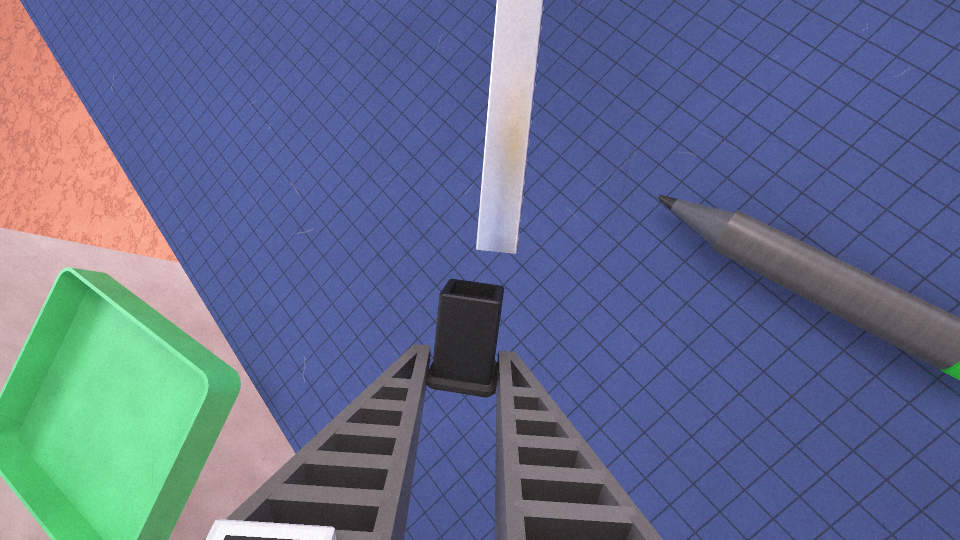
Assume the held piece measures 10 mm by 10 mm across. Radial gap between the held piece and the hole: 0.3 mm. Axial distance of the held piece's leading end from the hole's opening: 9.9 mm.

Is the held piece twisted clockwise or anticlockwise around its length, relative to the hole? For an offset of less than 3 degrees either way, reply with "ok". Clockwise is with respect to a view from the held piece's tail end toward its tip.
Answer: ok
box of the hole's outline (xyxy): [448, 280, 496, 298]
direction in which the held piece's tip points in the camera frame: [-0.08, 0.96, 0.25]
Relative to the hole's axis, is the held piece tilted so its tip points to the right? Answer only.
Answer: yes
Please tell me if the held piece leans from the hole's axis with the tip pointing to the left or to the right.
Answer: right
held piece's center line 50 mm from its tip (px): [518, 28]
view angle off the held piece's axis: 78 degrees
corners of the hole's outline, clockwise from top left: [455, 280], [496, 286], [493, 298], [448, 292]
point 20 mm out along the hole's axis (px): [483, 207]
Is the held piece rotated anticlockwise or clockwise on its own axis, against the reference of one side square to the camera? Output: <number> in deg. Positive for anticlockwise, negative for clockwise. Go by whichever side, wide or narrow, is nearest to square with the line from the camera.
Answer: -3
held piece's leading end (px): [497, 247]
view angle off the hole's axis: 73 degrees
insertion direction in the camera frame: [-0.12, 0.96, 0.25]
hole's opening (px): [473, 289]
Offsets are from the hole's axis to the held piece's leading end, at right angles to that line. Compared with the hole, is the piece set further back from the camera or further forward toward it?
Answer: Further back
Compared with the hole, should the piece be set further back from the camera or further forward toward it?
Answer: Further forward
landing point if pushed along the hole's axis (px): [492, 285]
